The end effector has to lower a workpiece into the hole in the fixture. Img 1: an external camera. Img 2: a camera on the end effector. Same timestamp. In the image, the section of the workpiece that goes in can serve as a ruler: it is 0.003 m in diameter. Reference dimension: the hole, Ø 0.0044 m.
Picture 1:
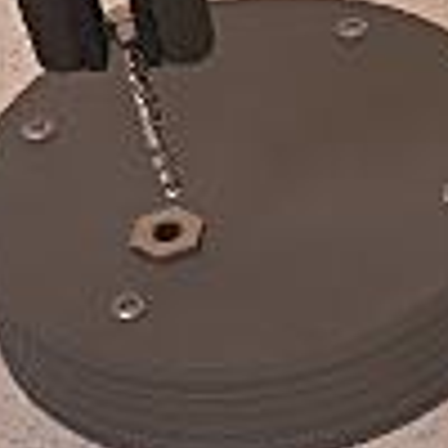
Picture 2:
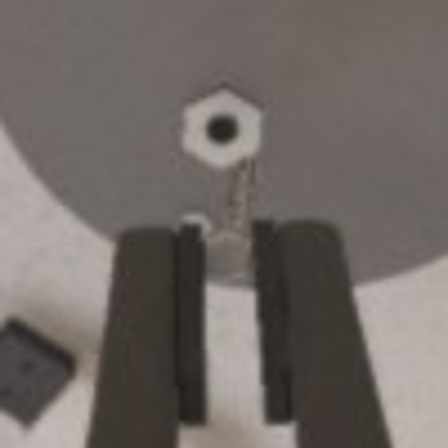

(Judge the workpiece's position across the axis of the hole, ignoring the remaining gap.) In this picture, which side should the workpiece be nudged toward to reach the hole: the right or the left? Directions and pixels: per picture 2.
It should be nudged toward the left.

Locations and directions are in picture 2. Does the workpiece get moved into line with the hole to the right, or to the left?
left

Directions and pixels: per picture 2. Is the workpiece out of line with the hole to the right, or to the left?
right

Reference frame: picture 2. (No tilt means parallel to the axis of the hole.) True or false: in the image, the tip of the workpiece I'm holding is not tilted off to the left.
True

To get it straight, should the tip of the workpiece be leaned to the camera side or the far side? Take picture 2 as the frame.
Lean it 9° to the camera side.

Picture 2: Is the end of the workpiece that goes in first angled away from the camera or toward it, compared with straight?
away

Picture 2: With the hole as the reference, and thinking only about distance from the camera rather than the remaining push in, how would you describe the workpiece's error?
Further from the camera than the target
